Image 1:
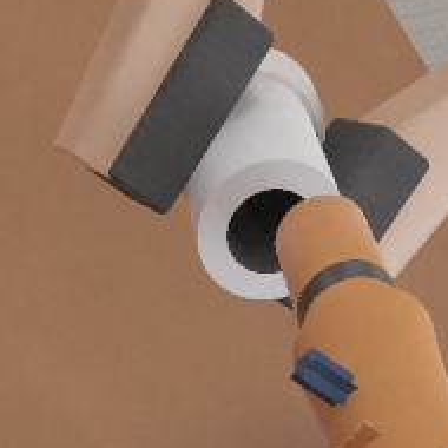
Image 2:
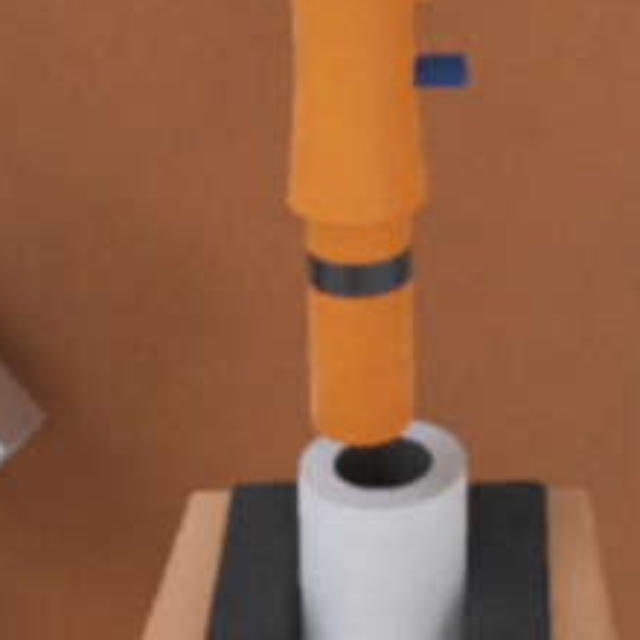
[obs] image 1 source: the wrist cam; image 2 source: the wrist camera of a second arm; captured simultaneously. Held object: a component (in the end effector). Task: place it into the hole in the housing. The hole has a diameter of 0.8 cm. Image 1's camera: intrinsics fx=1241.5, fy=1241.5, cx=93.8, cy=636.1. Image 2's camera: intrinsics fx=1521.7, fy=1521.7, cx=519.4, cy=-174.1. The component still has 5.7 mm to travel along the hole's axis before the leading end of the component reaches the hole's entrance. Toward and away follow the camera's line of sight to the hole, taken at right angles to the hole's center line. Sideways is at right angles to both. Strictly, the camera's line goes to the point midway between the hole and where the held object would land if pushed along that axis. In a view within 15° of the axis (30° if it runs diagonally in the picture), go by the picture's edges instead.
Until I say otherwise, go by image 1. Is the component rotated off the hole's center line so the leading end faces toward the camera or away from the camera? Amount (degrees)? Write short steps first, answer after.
If it were straight, the component would be seen about 29° from end-on
It's seen about 29° from end-on
Its back end leans 29 - 29 = 0°
So: 0°

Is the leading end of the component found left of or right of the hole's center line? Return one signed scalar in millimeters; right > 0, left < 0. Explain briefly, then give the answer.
Leading end at [320, 236], hole at [271, 232]
Gap along the axis ≈ 5.7 mm
Pushed straight in, it lands at [309, 206]
Its miss has a component of 44.5 px right
Scale that way ≈ 11.8 px/mm
Offset = 44.5 / 11.8 = 3.8 mm
So: +3.8

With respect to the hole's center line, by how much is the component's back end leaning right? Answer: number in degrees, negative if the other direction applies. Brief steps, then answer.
Leading end at [320, 236]
20 mm back along its center line: [368, 364]
If it were straight, that would be at [366, 364]
The difference has a component of 2.3 px right
At about 14.39 px/mm, that's 2.3 / 14.39 = 0.2 mm
Its back end leans asin(0.2 / 20) = 1° that way, so its leading end points left
So: +1

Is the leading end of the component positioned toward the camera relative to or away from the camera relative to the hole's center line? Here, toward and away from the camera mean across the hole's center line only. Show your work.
Image 1: leading end at [320, 236], hole at [271, 232]
Image 2: leading end at [363, 419], hole at [382, 462]
Let g be the gap along the axis, d the offset away from image 1's camera, and s the offset to the right in image 1
s ≈ 3.8 mm
In image 1 it looks 1.7 mm out along the axis: 0.46 g + 0.89 d - 0.03 s = 1.7
In image 2 it looks 3.1 mm out along the axis: 0.86 g + 0.3 d - 0.41 s = 3.1
Solving: g = 5.7 mm, d = -0.9 mm
So: Toward
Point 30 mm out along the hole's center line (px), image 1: [329, 427]
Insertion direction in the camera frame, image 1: [-0.03, -0.69, 0.72]
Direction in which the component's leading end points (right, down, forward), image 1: [-0.04, -0.69, 0.72]
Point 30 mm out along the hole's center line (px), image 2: [378, 96]
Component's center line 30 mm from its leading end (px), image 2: [354, 38]
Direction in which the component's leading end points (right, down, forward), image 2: [0.01, 0.99, 0.14]
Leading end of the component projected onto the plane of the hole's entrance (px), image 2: [364, 488]
